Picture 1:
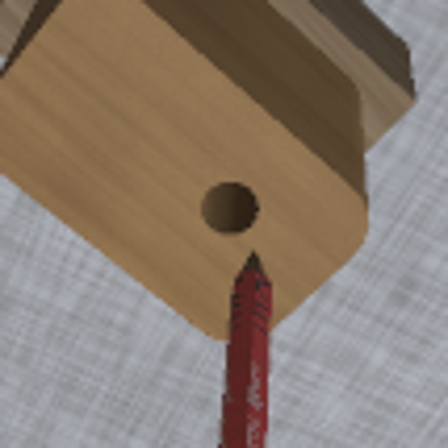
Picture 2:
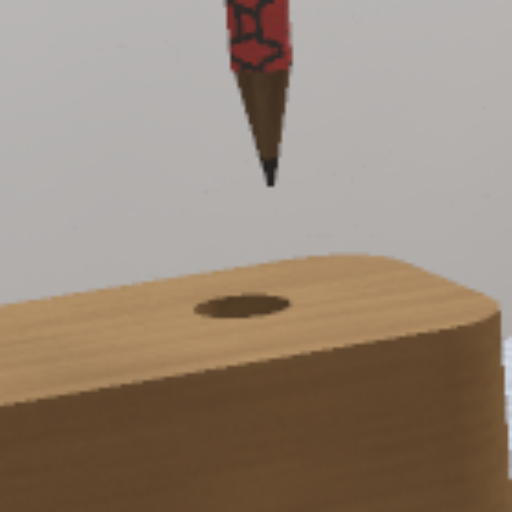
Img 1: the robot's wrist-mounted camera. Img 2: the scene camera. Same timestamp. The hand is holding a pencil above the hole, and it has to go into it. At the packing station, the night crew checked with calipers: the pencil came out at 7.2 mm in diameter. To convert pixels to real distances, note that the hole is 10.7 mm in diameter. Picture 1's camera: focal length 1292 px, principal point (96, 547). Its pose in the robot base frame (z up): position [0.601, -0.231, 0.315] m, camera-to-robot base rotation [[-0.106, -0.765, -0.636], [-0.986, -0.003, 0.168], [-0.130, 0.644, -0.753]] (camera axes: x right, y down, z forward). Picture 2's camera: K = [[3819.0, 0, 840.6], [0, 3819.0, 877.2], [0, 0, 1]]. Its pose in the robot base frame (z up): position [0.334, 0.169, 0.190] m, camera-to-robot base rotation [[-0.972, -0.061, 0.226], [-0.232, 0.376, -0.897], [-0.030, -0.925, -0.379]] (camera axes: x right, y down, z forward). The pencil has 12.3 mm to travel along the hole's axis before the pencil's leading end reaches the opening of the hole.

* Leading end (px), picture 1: (253, 251)
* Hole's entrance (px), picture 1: (229, 208)
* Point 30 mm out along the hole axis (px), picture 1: (220, 288)
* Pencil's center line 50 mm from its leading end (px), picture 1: (244, 410)
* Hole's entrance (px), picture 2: (242, 306)
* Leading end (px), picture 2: (271, 186)
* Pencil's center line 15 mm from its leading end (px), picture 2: (260, 47)
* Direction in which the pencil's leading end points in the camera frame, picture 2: [0.02, 0.93, 0.37]
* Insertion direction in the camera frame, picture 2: [0.03, 0.92, 0.38]
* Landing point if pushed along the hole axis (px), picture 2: (280, 296)
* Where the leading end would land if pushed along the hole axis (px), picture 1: (256, 220)
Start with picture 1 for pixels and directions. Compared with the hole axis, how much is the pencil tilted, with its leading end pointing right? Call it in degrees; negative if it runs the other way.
-1
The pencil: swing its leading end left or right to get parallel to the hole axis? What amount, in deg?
Right, 1°
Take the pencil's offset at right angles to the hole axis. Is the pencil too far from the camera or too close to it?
Too far from the camera, by 2.0 mm.
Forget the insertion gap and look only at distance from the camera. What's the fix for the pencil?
Move it toward the camera.
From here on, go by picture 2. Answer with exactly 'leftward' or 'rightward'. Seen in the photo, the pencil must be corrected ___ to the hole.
leftward
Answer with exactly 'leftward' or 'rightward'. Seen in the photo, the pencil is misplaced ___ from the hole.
rightward
